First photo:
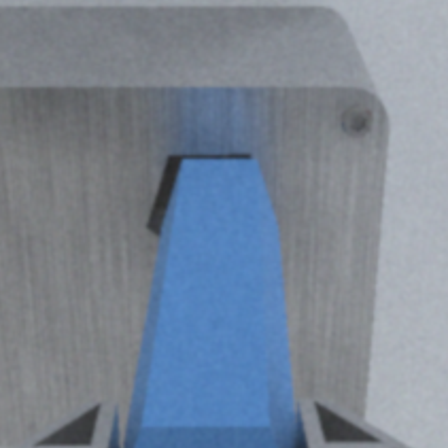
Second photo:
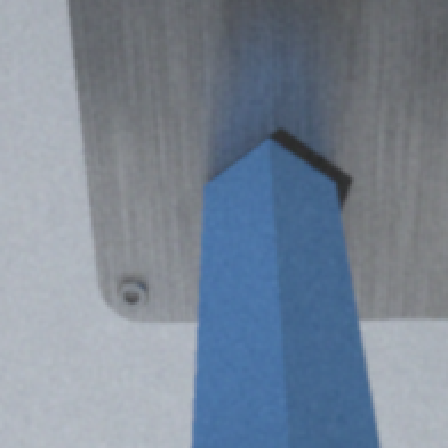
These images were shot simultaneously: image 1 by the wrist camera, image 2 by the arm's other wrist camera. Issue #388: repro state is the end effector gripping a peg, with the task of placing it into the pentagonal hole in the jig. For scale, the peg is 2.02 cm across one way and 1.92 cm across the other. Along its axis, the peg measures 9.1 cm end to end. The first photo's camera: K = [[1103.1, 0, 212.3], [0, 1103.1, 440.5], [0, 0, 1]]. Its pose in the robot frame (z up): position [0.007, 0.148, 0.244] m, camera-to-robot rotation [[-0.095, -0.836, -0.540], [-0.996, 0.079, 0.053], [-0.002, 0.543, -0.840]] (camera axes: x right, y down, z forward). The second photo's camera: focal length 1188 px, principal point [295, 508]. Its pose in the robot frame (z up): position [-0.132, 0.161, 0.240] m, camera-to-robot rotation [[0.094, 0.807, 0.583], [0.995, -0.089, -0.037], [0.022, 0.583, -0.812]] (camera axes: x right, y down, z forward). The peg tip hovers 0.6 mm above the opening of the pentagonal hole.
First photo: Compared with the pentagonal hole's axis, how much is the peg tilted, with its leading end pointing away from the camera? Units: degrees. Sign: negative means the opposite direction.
2

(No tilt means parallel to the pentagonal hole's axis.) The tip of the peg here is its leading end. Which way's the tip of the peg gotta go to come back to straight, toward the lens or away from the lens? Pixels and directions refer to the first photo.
Toward

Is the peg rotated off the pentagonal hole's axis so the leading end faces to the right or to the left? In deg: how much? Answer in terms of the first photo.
1° right

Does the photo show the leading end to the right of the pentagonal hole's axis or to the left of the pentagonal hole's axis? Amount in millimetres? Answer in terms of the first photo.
1.8 mm right

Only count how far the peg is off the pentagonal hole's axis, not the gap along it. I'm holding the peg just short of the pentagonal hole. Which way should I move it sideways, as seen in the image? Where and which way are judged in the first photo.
Left.
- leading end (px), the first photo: [220, 208]
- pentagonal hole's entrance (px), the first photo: [209, 208]
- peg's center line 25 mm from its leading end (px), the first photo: [217, 262]
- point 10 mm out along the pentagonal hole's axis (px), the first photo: [209, 230]
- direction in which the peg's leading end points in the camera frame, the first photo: [0.02, -0.51, 0.86]
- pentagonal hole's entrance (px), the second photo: [281, 201]
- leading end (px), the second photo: [270, 204]
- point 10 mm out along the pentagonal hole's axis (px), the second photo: [282, 226]
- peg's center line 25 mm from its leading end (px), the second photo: [274, 278]
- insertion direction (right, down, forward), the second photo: [-0.02, -0.58, 0.81]
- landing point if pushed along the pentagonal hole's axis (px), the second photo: [270, 202]
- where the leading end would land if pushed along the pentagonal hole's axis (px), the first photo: [220, 207]
